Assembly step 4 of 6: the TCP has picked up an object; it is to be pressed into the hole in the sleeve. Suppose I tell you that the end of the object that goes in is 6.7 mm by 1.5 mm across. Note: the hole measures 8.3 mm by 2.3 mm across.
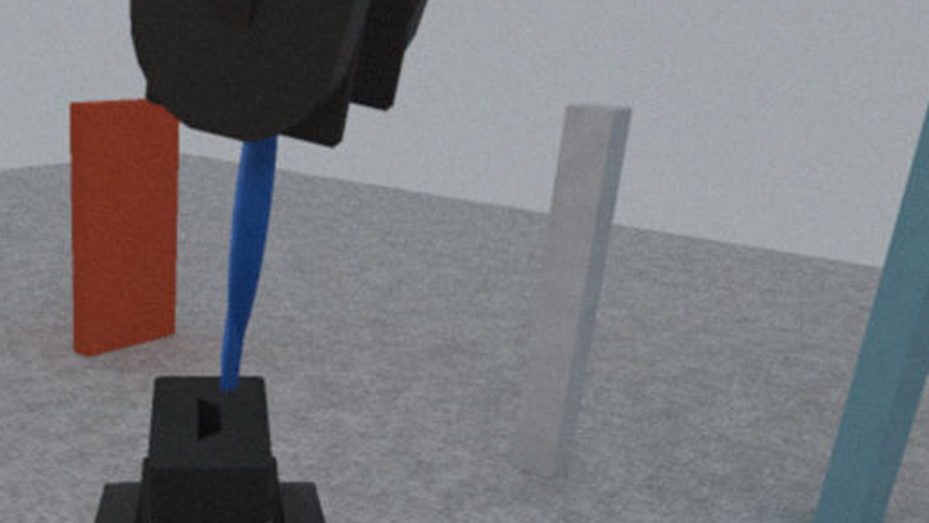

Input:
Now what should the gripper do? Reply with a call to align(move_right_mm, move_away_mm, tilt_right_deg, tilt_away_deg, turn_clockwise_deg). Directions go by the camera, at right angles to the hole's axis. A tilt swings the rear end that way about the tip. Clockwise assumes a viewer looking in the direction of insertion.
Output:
align(-1.8, -2.7, -6, 0, 0)
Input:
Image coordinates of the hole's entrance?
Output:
[209, 418]
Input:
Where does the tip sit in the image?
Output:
[228, 377]
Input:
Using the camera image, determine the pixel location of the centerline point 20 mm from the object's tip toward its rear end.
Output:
[256, 174]
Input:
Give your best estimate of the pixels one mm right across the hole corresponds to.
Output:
10.4
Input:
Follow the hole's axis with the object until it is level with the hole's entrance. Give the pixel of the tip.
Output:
[228, 404]
